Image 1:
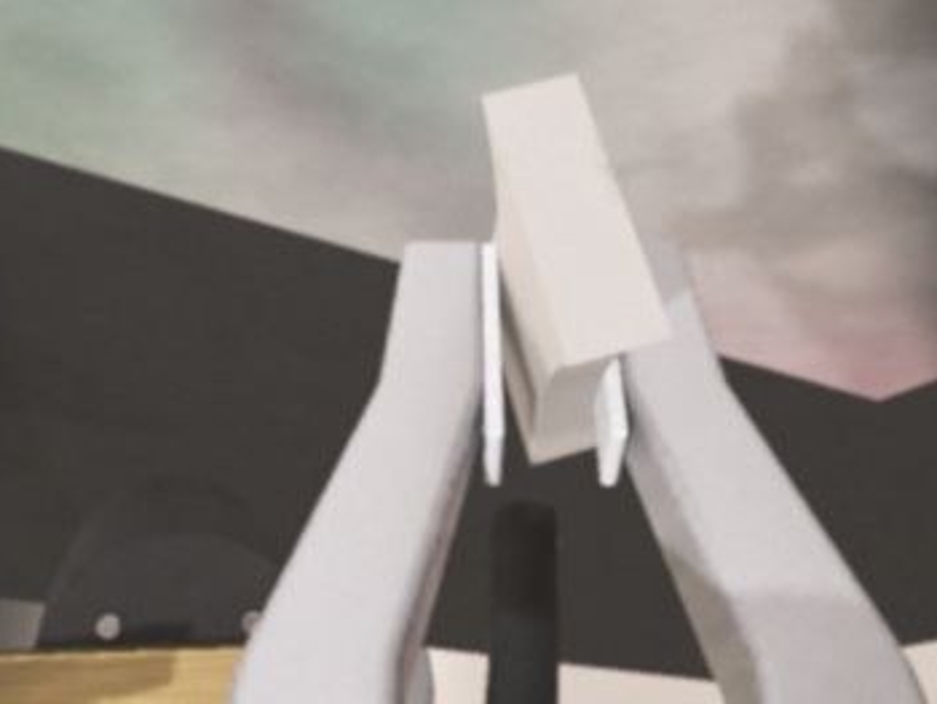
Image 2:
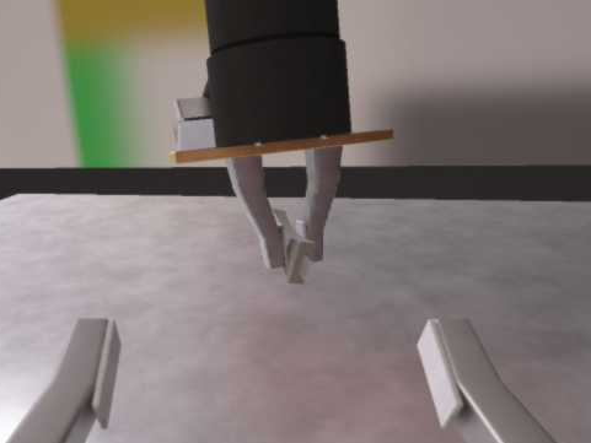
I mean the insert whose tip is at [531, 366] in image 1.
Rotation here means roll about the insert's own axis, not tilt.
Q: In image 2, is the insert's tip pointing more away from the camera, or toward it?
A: Toward
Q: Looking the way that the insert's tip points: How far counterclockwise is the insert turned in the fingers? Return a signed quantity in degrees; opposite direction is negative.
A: 15
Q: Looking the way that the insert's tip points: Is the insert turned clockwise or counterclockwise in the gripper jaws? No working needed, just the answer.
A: Counterclockwise
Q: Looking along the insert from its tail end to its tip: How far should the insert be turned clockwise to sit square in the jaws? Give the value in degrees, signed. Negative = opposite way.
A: 15
